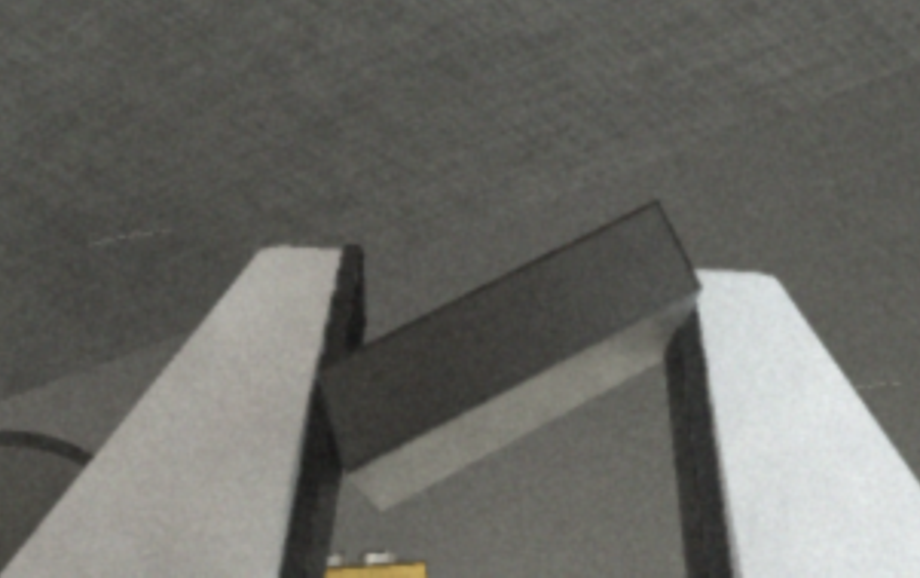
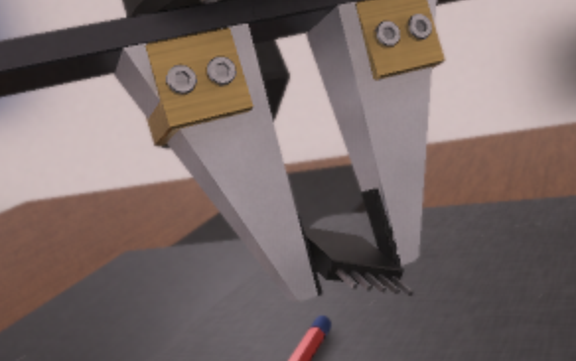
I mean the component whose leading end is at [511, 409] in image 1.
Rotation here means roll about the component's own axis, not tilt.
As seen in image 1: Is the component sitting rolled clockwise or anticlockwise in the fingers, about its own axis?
anticlockwise
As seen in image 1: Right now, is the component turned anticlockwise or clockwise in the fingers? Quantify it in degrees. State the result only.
27 deg anticlockwise
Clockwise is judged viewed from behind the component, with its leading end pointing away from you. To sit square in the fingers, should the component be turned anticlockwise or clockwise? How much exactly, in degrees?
27 deg clockwise
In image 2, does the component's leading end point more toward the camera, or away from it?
toward
